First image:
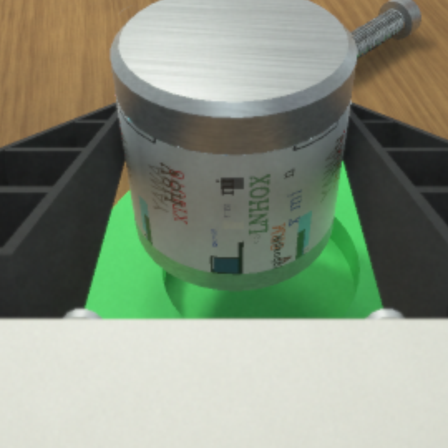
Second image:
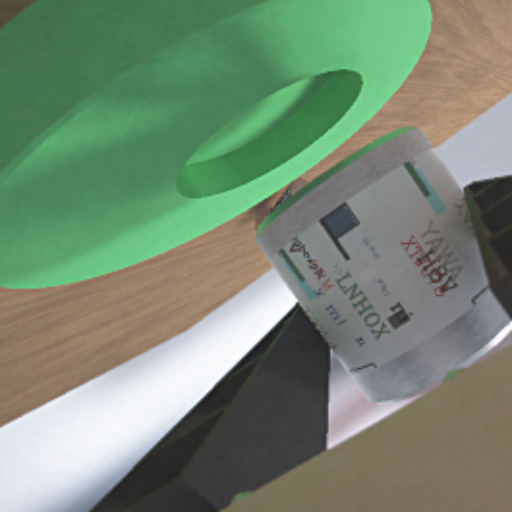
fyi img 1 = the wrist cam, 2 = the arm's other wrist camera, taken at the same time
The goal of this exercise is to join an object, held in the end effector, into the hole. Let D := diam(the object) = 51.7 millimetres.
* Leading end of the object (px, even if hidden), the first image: [234, 215]
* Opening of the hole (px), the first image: [260, 258]
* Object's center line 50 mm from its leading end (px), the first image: [233, 51]
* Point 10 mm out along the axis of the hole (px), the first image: [261, 236]
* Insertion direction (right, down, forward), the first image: [0.00, 0.75, 0.66]
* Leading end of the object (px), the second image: [334, 180]
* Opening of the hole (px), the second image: [274, 138]
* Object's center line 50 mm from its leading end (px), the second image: [441, 335]
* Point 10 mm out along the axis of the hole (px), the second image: [295, 170]
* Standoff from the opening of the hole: 18.1 mm
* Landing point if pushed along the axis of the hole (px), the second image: [296, 122]
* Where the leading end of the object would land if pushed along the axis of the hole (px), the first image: [234, 256]

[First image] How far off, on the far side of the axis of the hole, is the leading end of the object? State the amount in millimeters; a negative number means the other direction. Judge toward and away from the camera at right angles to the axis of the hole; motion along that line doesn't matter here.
0.3

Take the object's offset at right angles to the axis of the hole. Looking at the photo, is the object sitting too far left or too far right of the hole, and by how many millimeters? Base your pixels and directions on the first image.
Too far left, 7.3 mm

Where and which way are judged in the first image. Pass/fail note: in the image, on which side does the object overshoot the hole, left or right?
Left

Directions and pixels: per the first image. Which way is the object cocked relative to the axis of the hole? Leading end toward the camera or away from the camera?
Toward

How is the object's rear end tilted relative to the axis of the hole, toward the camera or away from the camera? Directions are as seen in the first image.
Away
